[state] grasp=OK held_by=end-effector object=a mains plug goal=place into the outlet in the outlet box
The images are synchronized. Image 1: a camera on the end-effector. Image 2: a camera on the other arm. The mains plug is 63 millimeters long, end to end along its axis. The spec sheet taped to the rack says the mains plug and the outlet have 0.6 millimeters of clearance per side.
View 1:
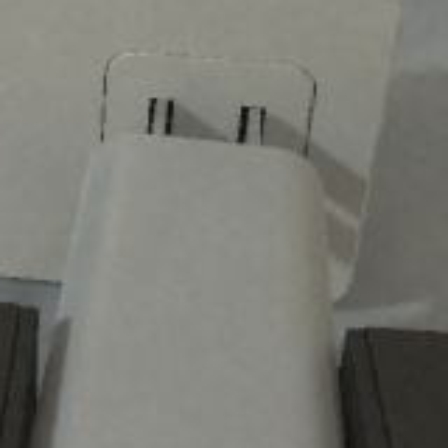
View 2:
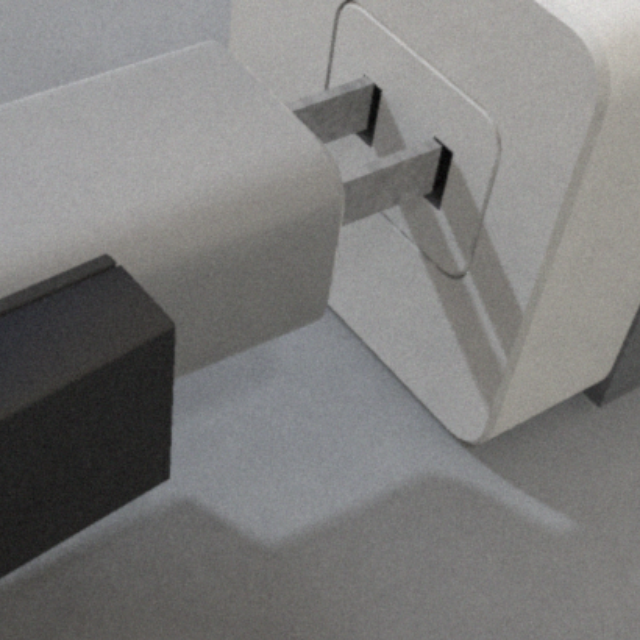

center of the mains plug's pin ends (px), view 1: (206, 119)
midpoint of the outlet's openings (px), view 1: (205, 126)
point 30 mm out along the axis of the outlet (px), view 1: (204, 293)
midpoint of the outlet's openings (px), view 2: (401, 142)
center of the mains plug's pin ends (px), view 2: (401, 132)
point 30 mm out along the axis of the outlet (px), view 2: (179, 231)
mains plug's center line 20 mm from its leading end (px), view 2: (251, 187)
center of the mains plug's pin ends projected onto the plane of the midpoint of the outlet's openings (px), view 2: (404, 131)
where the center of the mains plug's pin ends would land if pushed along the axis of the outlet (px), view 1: (206, 117)
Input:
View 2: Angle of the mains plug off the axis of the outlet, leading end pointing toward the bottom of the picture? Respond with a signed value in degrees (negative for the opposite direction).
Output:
+1.5
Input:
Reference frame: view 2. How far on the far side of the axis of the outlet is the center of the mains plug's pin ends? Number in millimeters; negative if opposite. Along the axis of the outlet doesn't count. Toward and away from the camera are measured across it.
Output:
-1
